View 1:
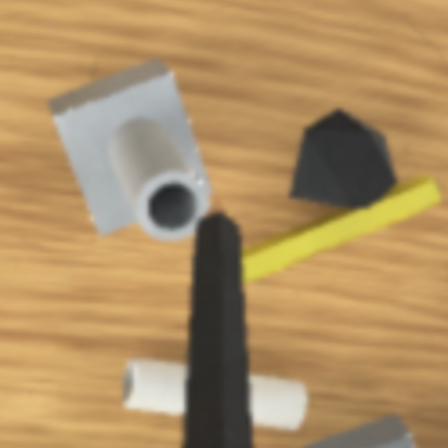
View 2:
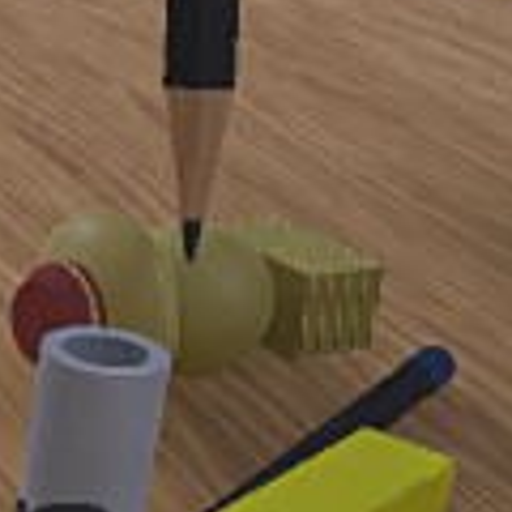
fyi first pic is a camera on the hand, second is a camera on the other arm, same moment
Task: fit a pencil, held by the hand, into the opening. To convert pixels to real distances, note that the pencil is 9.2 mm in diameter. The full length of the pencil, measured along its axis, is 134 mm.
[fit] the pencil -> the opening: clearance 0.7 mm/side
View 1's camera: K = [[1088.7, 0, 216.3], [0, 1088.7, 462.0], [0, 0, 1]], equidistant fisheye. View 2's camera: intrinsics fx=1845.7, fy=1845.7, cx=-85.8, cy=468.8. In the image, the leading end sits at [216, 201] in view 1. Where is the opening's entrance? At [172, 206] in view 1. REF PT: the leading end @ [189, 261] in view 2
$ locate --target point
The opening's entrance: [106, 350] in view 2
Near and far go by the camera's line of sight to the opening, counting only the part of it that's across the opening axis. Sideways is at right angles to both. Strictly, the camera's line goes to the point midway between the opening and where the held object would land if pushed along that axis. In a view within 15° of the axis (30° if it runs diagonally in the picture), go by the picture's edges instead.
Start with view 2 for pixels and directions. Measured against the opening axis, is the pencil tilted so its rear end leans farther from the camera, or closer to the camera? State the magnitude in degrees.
farther, 10.9°

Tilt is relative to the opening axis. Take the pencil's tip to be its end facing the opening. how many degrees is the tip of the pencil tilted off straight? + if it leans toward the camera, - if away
+10.9°

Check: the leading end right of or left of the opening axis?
right

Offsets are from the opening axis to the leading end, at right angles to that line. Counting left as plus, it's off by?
-8.0 mm

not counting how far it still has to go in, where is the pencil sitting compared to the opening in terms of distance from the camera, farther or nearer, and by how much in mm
nearer, 2.0 mm

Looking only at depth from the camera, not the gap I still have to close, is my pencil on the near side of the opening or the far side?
It's on the near side.

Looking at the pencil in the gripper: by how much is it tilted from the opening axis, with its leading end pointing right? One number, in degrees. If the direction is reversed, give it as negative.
6.4
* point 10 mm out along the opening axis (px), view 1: [181, 222]
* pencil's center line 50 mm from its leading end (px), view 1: [216, 297]
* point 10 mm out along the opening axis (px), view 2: [118, 271]
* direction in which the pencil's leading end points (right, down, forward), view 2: [-0.02, 0.97, 0.23]
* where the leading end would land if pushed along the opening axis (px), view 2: [171, 366]
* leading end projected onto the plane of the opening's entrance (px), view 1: [203, 182]

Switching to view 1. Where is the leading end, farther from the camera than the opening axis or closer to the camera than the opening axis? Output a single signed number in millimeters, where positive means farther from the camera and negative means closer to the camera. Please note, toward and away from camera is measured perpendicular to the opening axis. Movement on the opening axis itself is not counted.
-1.2

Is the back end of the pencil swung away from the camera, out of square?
No
